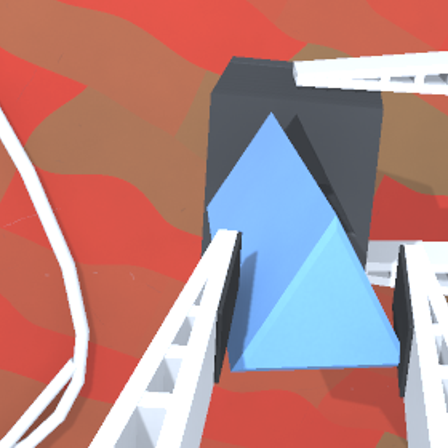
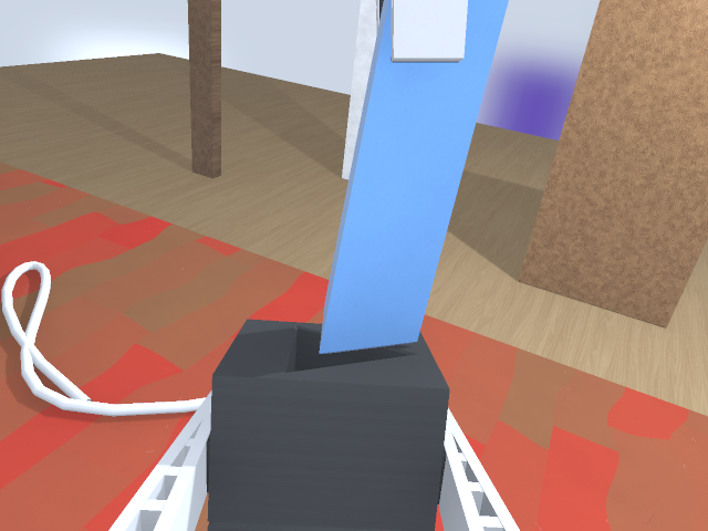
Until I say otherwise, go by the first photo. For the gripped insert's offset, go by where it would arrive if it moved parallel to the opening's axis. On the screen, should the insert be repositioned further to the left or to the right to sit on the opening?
It should be repositioned further to the right.

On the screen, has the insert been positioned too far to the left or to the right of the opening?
It has been positioned too far to the left.

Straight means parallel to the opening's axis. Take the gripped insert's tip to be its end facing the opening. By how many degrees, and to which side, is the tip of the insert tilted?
10.5° to the left

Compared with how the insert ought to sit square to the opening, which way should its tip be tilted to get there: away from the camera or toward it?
Toward it

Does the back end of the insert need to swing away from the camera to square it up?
Yes

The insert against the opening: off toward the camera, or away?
toward the camera

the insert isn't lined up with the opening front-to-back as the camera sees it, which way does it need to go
back, away from the camera
